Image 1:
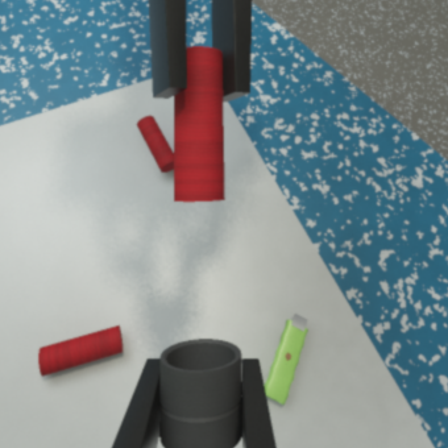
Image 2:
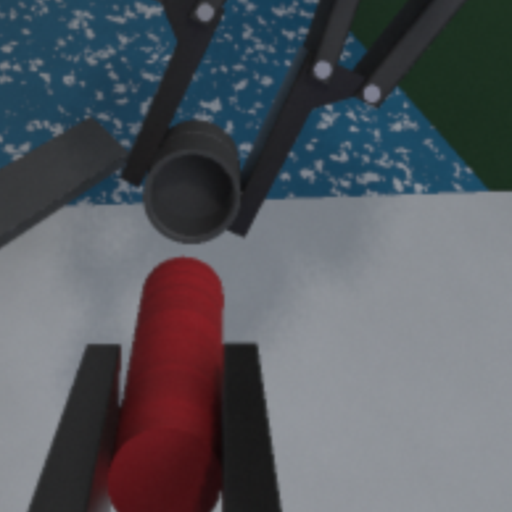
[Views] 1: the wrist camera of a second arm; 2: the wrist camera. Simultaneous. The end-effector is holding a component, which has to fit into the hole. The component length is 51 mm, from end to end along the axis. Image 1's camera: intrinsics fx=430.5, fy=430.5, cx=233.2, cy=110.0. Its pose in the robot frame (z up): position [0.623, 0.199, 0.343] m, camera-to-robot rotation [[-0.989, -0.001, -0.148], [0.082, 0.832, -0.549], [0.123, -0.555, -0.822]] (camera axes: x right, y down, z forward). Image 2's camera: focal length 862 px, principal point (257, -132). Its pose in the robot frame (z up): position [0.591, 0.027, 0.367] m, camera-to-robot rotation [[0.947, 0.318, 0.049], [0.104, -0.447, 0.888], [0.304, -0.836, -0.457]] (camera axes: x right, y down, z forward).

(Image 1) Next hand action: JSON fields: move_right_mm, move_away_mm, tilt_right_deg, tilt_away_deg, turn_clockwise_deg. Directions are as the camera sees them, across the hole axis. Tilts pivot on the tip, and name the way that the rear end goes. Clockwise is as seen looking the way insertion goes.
{"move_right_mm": 0.0, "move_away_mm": 0.0, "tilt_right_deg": 0, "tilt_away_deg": 0, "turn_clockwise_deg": 0}
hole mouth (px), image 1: (201, 353)
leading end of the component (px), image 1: (199, 200)
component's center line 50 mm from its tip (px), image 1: (198, 55)
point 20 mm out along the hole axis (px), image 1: (200, 287)
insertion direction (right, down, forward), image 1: [0.02, 0.99, -0.15]
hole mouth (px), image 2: (191, 196)
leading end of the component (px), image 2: (182, 296)
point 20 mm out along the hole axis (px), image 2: (188, 232)
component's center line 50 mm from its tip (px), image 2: (165, 479)
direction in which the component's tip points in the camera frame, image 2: [-0.03, -0.05, 1.00]
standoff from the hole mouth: 0.048 m
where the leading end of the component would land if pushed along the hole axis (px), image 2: (191, 196)
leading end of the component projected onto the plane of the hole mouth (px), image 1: (201, 353)
